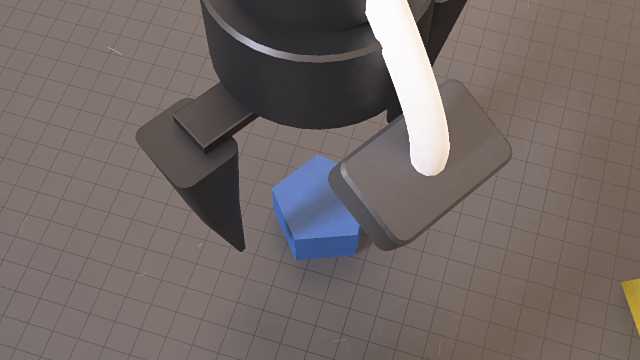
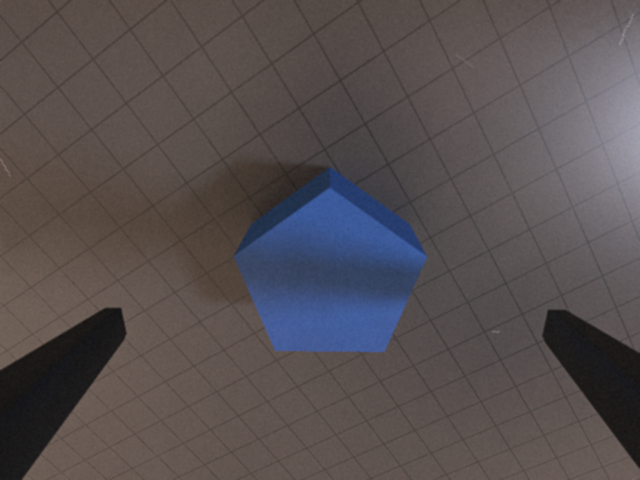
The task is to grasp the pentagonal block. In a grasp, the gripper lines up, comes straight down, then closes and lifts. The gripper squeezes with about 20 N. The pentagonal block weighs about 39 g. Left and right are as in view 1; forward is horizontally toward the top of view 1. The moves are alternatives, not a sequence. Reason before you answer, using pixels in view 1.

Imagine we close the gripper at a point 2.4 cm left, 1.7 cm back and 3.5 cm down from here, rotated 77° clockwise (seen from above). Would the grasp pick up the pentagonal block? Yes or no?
Open fingertips: (198, 193) and (351, 294)
Their height above the table: 0.5 cm
Way in: clear.
The fingers overlap it by 2.0 cm from their tips.
They only catch its edge, so the first finger pushes it aside.
Answer: No

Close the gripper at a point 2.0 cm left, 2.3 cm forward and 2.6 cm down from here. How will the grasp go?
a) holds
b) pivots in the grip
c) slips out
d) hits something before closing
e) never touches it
Open fingertips: (208, 223) and (351, 116)
Their height above the table: 1.4 cm
Way in: clear.
Between the pads: nothing. They close 0.6 cm to the side of it.
Answer: e
